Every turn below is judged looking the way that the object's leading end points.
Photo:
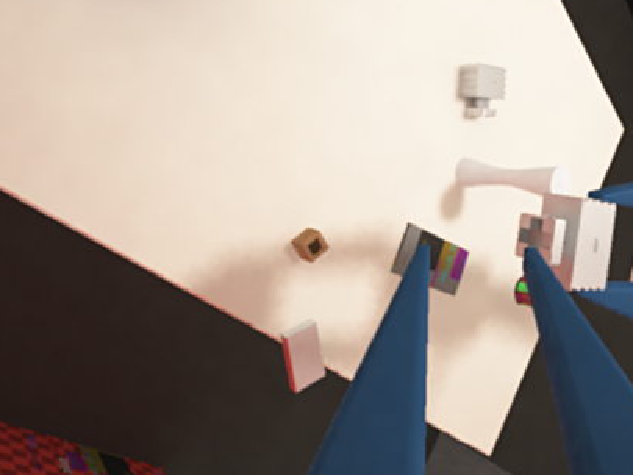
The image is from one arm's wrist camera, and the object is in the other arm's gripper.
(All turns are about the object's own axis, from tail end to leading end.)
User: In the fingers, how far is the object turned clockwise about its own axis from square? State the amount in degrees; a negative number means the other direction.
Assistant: 9.1
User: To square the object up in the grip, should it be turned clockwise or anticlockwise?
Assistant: anticlockwise
